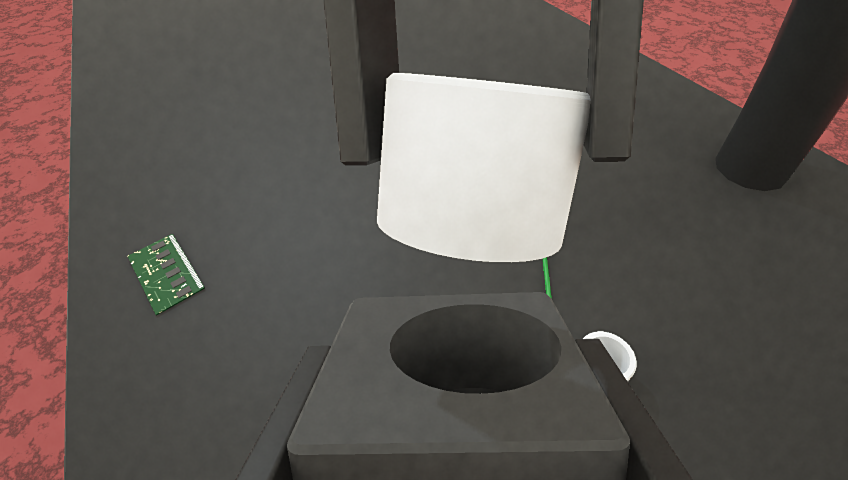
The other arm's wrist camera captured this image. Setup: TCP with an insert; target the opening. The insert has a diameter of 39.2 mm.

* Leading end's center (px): (468, 226)
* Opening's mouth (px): (473, 340)
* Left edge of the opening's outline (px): (390, 340)
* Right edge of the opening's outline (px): (559, 341)
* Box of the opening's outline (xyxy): [389, 304, 560, 393]
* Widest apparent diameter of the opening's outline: 171 px
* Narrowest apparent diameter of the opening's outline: 89 px
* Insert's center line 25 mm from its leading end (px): (485, 106)
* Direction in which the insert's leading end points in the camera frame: [-0.10, 0.94, 0.33]
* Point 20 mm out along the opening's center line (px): (471, 262)
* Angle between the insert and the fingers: 9°
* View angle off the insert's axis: 73°
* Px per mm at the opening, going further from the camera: 2.2
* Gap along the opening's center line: 29.0 mm
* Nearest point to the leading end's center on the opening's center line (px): (471, 223)
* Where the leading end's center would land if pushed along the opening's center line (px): (471, 346)
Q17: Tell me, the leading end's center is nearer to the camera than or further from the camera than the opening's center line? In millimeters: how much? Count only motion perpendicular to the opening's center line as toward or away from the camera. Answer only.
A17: Nearer, 2.4 mm
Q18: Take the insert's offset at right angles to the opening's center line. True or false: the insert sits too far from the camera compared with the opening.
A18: False
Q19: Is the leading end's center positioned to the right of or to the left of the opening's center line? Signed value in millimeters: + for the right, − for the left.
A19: -0.6
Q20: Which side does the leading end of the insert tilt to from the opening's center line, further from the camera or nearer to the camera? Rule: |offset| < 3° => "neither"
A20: neither
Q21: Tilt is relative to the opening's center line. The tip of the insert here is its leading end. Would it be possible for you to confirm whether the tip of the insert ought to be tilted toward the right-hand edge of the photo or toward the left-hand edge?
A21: It ought to be tilted toward the right-hand edge.
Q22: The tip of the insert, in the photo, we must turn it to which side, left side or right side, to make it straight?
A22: right
